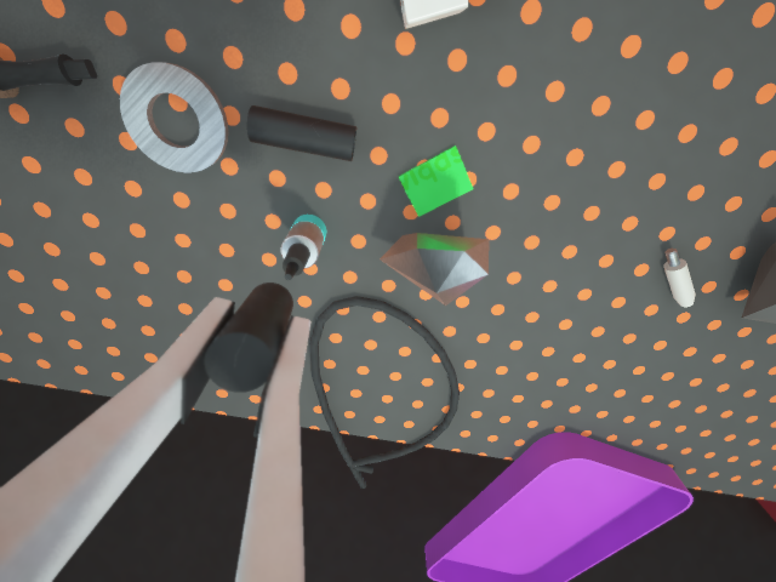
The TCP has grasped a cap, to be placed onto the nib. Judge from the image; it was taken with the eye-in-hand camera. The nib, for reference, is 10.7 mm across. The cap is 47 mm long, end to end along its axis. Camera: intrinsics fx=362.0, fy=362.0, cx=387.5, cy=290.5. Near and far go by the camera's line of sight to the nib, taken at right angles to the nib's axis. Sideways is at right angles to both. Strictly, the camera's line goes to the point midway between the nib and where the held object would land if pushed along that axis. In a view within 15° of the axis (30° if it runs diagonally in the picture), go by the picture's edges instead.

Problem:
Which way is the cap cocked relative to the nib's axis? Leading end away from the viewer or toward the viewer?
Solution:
away

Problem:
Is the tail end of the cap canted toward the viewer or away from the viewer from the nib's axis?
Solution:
toward

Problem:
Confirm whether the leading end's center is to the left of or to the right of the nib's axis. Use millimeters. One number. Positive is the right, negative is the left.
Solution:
-1.6

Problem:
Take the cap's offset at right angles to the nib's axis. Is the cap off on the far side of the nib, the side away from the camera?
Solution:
No

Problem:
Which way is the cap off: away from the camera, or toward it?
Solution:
toward

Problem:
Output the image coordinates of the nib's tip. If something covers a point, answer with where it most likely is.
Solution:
[288, 277]

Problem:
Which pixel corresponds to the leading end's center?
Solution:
[271, 303]

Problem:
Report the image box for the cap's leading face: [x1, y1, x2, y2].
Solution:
[248, 282, 293, 323]

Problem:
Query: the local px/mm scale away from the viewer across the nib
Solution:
2.0

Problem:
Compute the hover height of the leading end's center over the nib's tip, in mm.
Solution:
26.5 mm

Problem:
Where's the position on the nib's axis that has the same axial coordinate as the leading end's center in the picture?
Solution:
[272, 312]

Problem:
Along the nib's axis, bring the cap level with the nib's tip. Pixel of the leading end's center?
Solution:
[287, 269]
